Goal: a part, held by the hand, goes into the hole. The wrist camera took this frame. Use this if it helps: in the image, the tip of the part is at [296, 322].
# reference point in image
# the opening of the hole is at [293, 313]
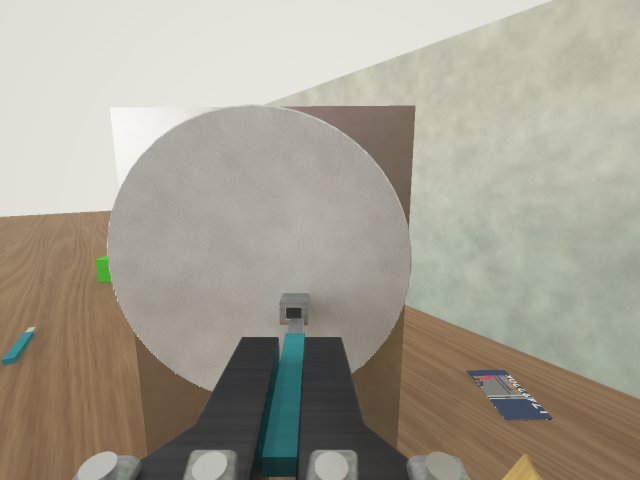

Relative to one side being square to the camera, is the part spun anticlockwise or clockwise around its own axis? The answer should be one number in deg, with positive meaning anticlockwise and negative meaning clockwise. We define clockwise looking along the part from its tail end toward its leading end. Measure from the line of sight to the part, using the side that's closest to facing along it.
7
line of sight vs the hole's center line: 25 degrees
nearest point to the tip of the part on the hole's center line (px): [293, 315]
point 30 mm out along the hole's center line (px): [281, 366]
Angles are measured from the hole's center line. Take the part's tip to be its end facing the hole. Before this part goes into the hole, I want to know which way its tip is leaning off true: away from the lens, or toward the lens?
Toward the lens
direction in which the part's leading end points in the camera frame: [0.00, -0.22, 0.98]
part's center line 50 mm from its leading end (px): [281, 459]
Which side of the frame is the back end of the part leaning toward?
Right
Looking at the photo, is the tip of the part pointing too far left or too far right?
It's pointing too far left.
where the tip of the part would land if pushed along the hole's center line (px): [297, 321]
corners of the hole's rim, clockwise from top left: [285, 307], [301, 308], [301, 319], [286, 318]
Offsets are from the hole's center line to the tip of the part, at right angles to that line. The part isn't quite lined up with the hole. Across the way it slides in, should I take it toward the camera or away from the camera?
toward
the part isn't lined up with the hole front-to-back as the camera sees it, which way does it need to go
forward, toward the camera
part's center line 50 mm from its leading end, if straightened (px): [271, 450]
